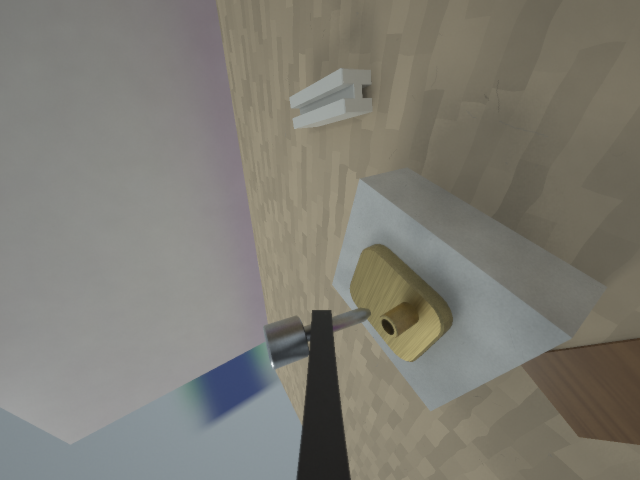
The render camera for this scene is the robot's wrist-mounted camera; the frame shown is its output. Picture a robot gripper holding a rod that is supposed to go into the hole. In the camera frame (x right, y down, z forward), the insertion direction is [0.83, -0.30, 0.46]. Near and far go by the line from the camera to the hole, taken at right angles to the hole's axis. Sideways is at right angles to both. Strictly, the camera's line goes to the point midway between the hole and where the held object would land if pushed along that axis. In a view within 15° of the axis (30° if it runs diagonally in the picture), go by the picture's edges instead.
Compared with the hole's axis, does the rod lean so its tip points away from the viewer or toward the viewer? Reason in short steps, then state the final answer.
If it were straight, the rod would be seen about 59° from end-on
It's seen about 64° from end-on
Its tail end leans 64 - 59 = 5° away from the viewer, so its tip points toward the viewer
=> toward
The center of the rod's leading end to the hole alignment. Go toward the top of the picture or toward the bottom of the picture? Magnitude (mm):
down, 9.0 mm
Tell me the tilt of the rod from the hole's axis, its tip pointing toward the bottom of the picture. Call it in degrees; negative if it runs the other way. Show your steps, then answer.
Tip at x=369, y=312
30 mm back along its center line: x=306, y=333
If it were straight, that would be at x=312, y=345
The difference has a component of 13.9 px toward the top of the picture
At about 2.65 px/mm, that's 13.9 / 2.65 = 5.2 mm
Its tail end leans asin(5.2 / 30) = 10° that way, so its tip points toward the bottom of the picture
=> 10
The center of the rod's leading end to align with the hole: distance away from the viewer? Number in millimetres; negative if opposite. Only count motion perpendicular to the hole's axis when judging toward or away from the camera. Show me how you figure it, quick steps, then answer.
Tip at x=369, y=312, hole at x=387, y=326
Gap along the axis ≈ 0.4 mm
Pushed straight in, it lands at x=369, y=311
Its miss has a component of 6.5 px away from the viewer
Scale that way ≈ 1.21 px/mm
Offset = 6.5 / 1.21 = 5.4 mm
=> -5.4
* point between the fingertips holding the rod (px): x=321, y=320
